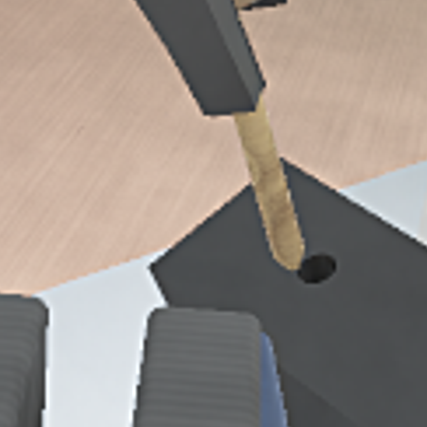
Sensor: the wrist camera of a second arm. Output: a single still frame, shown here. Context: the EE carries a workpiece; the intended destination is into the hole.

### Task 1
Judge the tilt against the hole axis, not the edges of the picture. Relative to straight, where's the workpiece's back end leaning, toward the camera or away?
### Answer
It's leaning away from the camera.
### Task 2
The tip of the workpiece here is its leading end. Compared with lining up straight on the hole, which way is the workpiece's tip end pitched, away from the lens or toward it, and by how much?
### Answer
Toward the lens, 12.3°
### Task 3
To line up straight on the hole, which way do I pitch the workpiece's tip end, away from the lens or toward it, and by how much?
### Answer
Away from the lens, 12.3°
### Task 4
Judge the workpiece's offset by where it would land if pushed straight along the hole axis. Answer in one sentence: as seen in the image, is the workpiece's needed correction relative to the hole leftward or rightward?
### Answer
Its needed correction is rightward.
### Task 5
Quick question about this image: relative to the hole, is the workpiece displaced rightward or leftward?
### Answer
It's displaced leftward.
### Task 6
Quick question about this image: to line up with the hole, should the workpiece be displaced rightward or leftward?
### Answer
It should be displaced rightward.
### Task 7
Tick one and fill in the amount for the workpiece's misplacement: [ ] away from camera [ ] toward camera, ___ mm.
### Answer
Toward camera, 3 mm
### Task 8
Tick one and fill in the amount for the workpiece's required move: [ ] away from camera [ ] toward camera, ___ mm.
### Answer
Away from camera, 3 mm
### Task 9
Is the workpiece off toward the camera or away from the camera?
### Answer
toward the camera
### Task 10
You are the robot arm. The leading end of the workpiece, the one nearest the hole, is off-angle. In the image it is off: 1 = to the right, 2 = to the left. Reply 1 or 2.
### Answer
2
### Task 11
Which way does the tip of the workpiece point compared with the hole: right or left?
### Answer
Left
